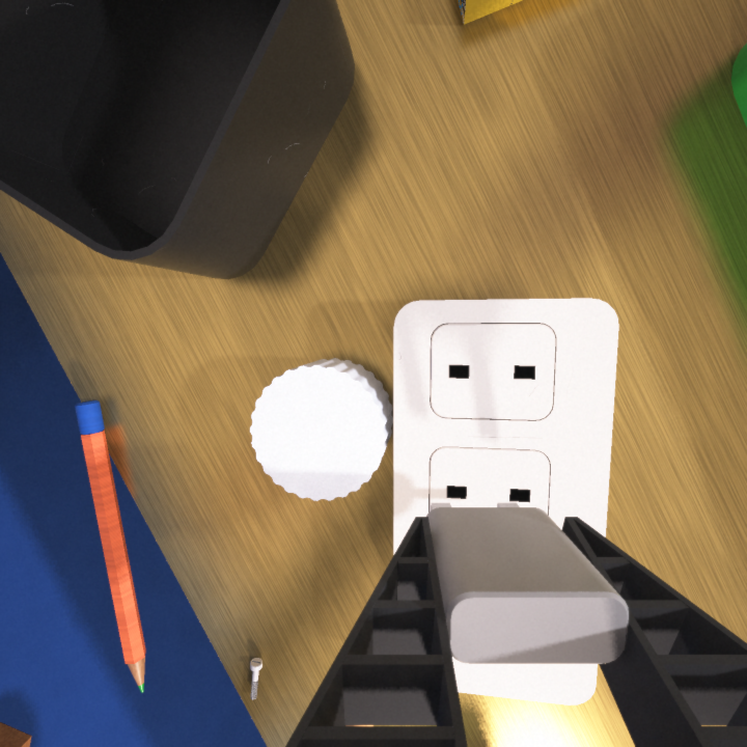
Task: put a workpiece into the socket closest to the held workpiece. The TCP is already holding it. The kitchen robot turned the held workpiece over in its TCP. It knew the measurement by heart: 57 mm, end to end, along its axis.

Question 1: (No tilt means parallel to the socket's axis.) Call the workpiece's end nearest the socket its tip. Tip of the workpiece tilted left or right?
Left
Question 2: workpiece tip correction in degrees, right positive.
8
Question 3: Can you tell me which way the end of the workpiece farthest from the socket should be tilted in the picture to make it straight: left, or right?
Left
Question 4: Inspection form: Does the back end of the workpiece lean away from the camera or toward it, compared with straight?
The back end leans 2° away from the camera.
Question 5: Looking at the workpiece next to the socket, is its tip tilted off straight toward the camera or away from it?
Its tip is tilted off toward the camera.
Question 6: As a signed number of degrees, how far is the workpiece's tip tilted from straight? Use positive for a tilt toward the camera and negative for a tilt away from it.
+2°
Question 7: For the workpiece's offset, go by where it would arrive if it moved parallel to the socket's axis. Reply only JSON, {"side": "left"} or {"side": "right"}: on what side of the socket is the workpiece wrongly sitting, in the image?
{"side": "left"}
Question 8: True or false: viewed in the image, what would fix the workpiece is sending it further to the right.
True
